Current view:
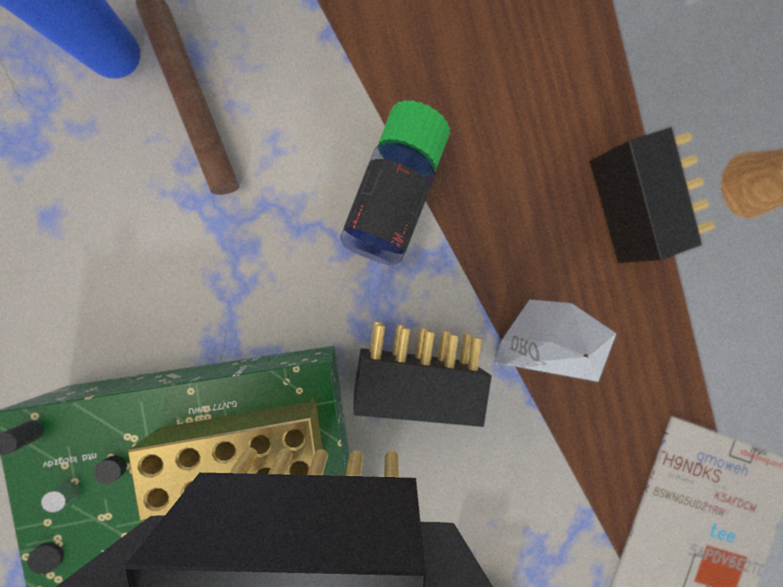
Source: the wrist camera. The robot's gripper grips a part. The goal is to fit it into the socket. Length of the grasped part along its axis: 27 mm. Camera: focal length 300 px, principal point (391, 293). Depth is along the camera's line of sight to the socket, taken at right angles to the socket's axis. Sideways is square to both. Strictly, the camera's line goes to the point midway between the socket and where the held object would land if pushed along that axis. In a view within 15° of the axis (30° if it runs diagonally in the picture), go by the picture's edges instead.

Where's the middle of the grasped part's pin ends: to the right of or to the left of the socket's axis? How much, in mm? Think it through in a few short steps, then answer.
Leading end at (321, 470), socket at (226, 468)
Gap along the axis ≈ 4.6 mm
Pushed straight in, it lands at (323, 458)
Its miss has a component of 85.2 px to the right
Scale that way ≈ 4.21 px/mm
Offset = 85.2 / 4.21 = 20.2 mm
Final answer: 20.2 mm right
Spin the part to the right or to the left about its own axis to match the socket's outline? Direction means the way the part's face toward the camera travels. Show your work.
Across its leading end, its midline runs from (245, 468) to (397, 472)
Matched to the socket, that would run from (246, 478) to (397, 462)
So it's rolled about 8° to the right
Final answer: left
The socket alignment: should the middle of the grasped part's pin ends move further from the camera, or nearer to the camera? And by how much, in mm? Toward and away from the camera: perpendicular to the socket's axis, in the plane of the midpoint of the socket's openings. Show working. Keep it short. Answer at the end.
Leading end at (321, 470), socket at (226, 468)
Gap along the axis ≈ 4.6 mm
Pushed straight in, it lands at (323, 458)
Its miss has a component of 40.0 px nearer to the camera
Scale that way ≈ 4.22 px/mm
Offset = 40.0 / 4.22 = 9.5 mm
Final answer: 9.5 mm further
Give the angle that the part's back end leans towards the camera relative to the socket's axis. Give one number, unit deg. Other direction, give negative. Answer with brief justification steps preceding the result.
If it were straight, the part would be seen about 32° from end-on
It's seen about 43° from end-on
Its back end leans 43 - 32 = 11° further from the camera, so its leading end points nearer to the camera
Final answer: -11
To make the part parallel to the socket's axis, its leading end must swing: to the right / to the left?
left
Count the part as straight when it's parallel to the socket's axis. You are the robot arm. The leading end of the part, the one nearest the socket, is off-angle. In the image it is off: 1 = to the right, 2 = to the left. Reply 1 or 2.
1
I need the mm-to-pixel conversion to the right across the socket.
4.4
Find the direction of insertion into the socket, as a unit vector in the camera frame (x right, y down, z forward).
[-0.13, -0.03, 0.99]
